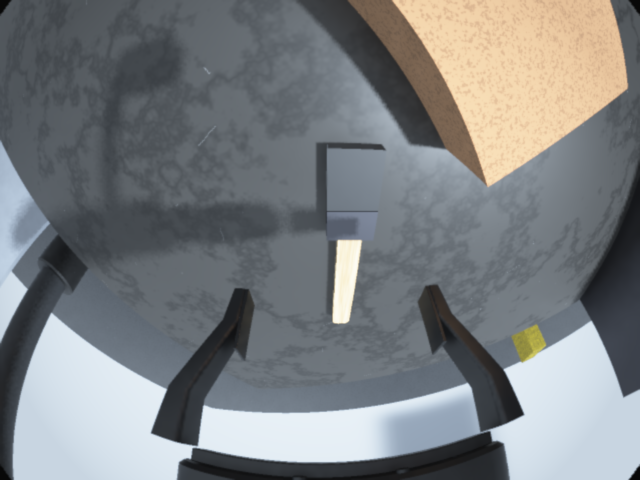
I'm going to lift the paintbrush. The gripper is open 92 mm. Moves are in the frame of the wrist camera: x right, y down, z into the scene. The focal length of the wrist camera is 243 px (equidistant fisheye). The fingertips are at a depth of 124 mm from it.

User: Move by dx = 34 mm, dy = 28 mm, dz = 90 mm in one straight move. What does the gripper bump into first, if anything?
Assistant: Nothing

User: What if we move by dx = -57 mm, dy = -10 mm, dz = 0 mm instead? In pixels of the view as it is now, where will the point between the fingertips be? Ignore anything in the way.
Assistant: (231, 277)

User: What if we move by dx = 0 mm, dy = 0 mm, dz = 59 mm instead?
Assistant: (332, 279)

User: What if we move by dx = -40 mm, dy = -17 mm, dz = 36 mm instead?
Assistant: (274, 260)

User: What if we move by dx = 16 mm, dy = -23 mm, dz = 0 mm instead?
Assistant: (370, 253)

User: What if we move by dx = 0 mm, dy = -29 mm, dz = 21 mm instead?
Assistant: (336, 241)

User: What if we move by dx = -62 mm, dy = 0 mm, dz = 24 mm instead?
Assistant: (239, 286)

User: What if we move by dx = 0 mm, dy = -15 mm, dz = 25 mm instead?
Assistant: (335, 265)

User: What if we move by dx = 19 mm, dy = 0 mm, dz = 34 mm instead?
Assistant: (363, 284)
